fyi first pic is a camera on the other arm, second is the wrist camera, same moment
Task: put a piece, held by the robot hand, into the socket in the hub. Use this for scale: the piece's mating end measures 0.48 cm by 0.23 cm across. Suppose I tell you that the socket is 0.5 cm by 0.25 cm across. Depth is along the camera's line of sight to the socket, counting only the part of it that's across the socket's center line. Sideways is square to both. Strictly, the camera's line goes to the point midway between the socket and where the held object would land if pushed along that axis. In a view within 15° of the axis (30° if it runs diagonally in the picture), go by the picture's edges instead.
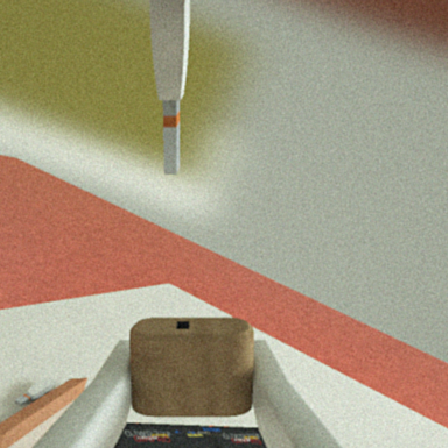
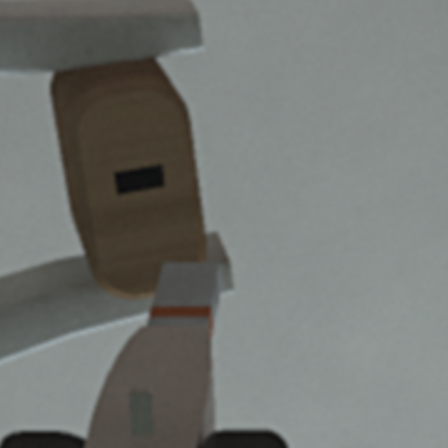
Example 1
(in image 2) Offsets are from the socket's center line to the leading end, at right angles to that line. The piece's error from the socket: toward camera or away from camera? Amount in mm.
Toward camera, 1.6 mm.
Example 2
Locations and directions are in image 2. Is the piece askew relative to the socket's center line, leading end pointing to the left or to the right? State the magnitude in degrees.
16.8 deg right
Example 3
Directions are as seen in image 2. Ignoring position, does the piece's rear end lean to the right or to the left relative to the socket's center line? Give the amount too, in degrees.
16.8 deg left
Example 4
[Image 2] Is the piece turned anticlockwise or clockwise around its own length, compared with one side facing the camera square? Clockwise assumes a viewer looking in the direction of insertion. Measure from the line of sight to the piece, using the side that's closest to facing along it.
anticlockwise
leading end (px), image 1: (172, 170)
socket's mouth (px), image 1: (183, 324)
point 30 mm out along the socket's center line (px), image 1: (181, 165)
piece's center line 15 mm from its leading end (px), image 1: (171, 82)
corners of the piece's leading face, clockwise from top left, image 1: (167, 165), (179, 166), (177, 175), (164, 174)
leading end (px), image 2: (193, 273)
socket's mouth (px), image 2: (139, 179)
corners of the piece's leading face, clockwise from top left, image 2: (164, 261), (220, 261), (222, 285), (165, 285)
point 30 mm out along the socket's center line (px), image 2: (197, 295)
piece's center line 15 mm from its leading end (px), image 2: (172, 360)
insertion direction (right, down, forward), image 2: [-0.29, -0.39, 0.87]
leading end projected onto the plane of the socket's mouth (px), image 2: (137, 164)
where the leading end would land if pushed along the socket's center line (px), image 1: (174, 324)
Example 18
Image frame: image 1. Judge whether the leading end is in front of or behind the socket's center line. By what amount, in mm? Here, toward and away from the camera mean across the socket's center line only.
0.1 mm behind
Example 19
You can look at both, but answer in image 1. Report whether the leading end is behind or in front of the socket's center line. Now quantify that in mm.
0.1 mm behind
